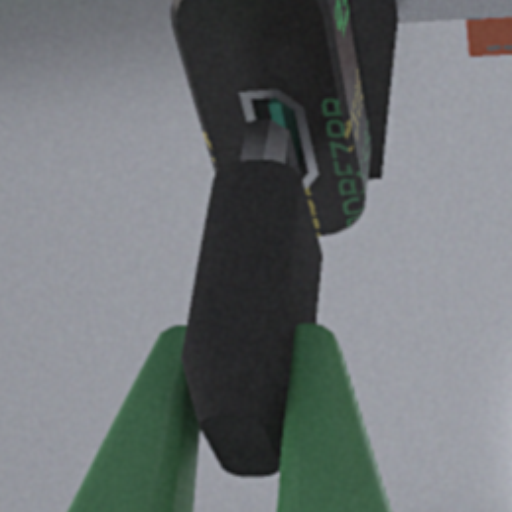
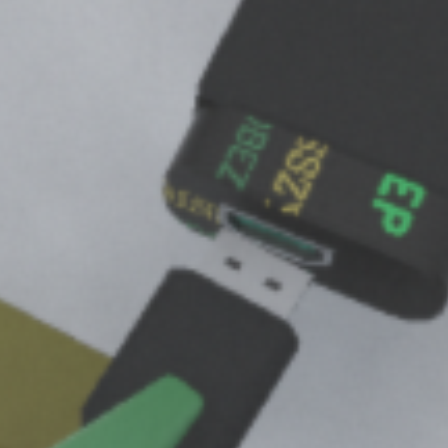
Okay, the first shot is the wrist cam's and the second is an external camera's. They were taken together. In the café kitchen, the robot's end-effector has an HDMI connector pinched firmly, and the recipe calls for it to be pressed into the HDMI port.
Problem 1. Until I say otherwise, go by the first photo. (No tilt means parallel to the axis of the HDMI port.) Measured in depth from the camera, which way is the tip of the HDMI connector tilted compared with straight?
Toward the camera
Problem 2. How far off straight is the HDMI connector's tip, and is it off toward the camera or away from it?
5°, toward the camera
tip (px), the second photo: [266, 257]
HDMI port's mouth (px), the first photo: [281, 143]
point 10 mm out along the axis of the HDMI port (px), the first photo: [271, 200]
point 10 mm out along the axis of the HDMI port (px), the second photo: [245, 298]
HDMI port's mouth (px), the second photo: [274, 238]
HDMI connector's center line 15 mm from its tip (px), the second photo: [213, 342]
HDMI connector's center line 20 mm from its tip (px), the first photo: [259, 294]
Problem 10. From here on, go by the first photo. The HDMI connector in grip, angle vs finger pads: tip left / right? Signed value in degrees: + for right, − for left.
-3
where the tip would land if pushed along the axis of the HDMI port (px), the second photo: [275, 239]
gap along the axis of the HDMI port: 3.0 mm
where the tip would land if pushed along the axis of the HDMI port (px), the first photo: [281, 143]
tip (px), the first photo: [278, 159]
